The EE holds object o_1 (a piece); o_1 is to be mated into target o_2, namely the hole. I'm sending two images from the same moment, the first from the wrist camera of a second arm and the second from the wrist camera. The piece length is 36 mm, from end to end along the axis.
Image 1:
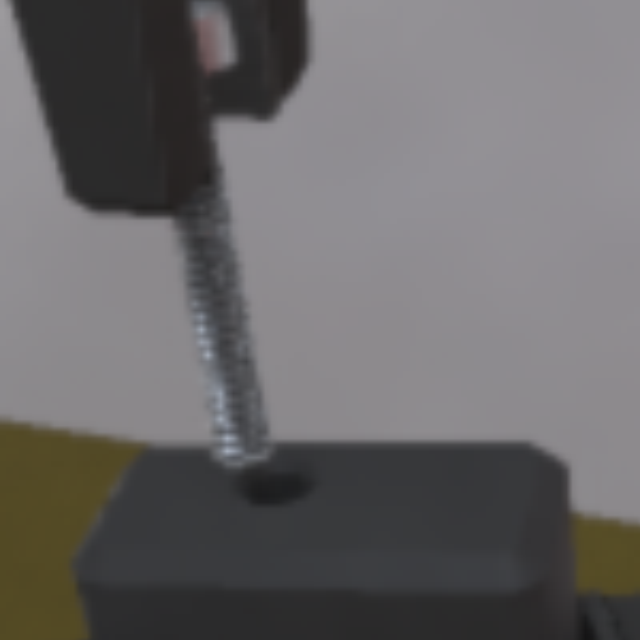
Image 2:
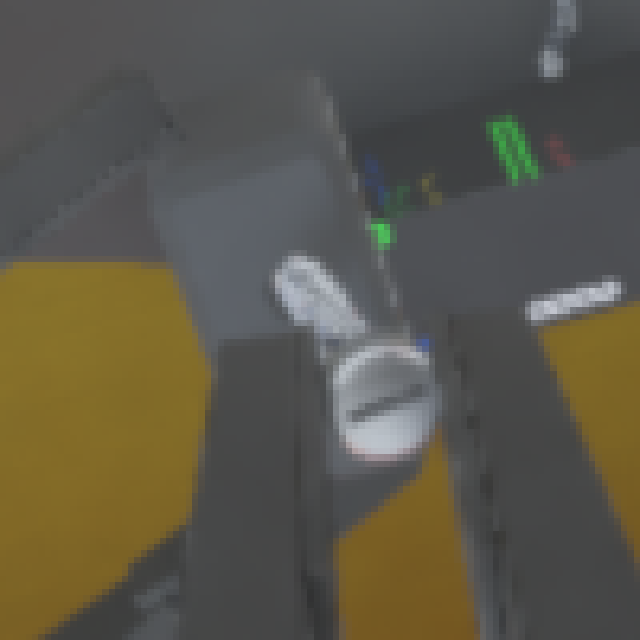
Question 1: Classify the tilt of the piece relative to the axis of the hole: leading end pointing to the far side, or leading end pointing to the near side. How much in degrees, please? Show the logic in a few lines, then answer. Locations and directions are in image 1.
If it were straight, the piece would be seen about 60° from end-on
It's seen about 70° from end-on
Its tail end leans 70 - 60 = 10° to the far side, so its leading end points to the near side
Answer: near side, 10°
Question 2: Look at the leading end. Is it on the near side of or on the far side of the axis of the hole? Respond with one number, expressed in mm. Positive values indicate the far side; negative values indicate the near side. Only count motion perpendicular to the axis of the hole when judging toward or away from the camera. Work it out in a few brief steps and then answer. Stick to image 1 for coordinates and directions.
Image 1: leading end at (245, 455), hole at (276, 481)
Image 2: leading end at (300, 278), hole at (302, 291)
Let g be the gap along the axis, d the offset away from image 1's camera, and s the offset to the right in image 1
s ≈ -2.1 mm
In image 1 it looks 2.5 mm out along the axis: 0.86 g + 0.52 d = 2.5
In image 2 it looks 0.0 mm across the axis (right is positive): 0.88 d + 0.48 s = 0.0
Solving: g = 2.2 mm, d = 1.1 mm
Answer: 1.1
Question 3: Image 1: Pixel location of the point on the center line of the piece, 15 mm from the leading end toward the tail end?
(212, 278)
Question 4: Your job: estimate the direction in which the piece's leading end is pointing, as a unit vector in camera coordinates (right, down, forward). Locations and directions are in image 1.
[0.18, 0.91, 0.37]
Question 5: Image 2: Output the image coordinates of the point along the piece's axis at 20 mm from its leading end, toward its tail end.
(344, 342)
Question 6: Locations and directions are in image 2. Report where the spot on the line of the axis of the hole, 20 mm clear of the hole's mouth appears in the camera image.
(317, 379)
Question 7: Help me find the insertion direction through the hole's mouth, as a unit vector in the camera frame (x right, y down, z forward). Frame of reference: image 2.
[-0.01, -0.34, 0.94]
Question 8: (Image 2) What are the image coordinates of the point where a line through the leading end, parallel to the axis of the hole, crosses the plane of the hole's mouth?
(298, 269)
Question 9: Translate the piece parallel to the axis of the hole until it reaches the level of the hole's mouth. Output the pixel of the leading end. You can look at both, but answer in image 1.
(249, 479)
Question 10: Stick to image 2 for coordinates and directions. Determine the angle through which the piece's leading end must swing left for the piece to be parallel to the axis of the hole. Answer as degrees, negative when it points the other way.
-8
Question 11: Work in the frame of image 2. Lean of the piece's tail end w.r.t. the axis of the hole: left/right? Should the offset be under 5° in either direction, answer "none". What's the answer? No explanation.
right
